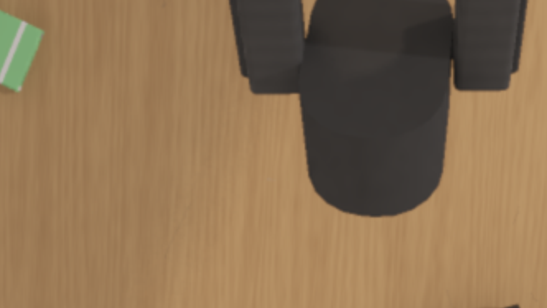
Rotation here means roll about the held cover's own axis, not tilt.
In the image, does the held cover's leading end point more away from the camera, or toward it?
Away

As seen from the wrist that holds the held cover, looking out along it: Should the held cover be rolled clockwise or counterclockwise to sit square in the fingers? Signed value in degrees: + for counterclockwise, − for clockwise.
7
